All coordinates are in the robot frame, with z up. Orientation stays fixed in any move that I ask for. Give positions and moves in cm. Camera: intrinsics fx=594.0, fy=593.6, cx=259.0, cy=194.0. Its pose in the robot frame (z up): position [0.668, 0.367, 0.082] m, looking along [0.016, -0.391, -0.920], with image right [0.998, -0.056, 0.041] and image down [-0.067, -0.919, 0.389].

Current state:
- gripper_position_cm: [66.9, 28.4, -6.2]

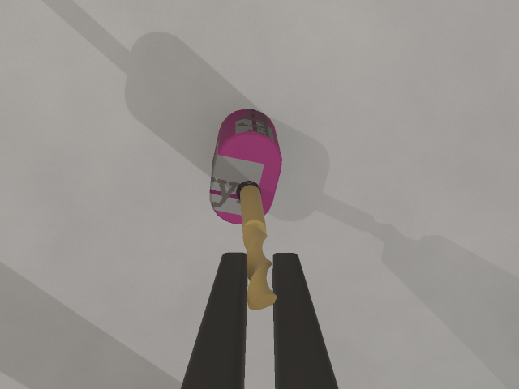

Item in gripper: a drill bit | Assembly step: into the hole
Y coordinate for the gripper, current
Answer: 28.4
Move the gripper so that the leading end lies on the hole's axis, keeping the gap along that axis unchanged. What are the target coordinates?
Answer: [66.8, 28.5, -6.2]
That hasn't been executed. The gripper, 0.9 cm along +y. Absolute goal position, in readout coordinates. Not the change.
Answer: [66.9, 29.3, -6.2]
